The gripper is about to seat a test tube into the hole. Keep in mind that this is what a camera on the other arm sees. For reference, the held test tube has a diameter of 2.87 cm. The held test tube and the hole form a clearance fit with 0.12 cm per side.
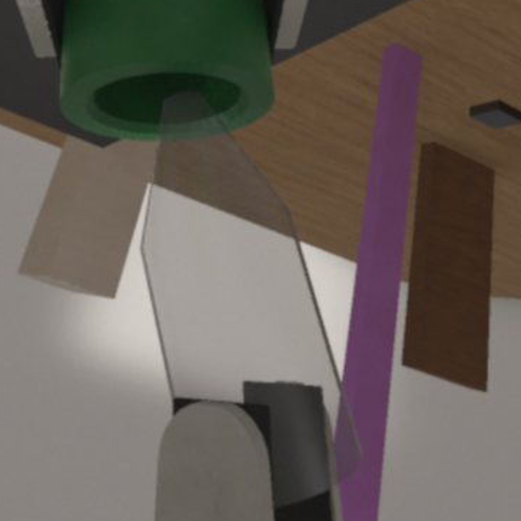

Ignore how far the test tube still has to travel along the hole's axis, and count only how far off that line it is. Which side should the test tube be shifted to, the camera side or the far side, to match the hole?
The far side, 7.3 mm.
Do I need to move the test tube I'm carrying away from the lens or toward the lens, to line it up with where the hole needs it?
I need to move it away from the lens.
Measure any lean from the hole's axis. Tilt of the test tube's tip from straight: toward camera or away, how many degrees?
Toward, 9°
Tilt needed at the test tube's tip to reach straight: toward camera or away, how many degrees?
Away, 9°
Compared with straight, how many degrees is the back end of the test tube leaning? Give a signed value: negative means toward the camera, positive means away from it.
+9°
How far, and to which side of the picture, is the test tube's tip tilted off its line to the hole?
11° to the left
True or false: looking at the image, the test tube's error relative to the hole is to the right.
True
